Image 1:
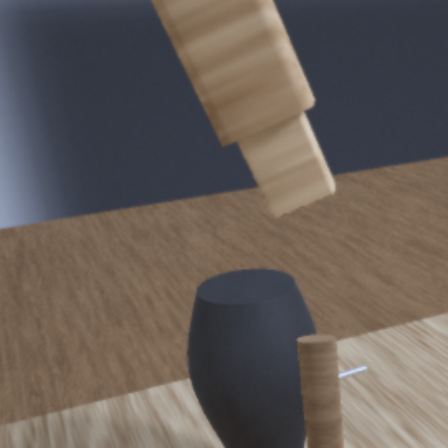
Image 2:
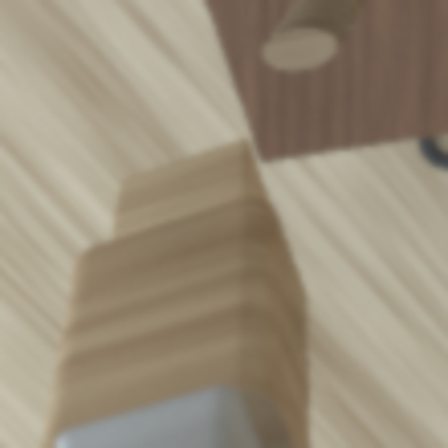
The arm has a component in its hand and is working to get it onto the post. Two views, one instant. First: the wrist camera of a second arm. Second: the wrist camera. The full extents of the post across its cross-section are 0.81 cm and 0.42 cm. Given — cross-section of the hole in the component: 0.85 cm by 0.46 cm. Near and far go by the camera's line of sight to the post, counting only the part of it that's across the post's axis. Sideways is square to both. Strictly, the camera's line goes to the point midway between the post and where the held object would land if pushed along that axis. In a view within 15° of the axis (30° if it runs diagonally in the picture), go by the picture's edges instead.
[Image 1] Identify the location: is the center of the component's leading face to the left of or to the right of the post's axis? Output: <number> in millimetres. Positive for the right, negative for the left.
0.0
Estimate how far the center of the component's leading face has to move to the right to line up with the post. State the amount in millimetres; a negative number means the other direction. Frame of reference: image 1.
0.0
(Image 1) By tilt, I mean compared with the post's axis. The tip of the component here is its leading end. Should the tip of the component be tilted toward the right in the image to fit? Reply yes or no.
no
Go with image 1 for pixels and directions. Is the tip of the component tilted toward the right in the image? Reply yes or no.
yes
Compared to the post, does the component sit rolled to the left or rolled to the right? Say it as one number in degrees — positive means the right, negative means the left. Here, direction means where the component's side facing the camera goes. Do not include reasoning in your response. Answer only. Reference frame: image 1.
0
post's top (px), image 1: (316, 338)
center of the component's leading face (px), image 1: (305, 201)
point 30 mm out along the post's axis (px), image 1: (304, 192)
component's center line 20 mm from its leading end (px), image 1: (257, 96)
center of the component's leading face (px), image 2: (197, 199)
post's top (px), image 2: (299, 49)
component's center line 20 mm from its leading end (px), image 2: (188, 313)
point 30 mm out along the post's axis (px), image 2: (190, 209)
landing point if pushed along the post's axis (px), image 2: (299, 49)
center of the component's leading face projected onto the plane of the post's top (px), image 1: (316, 338)
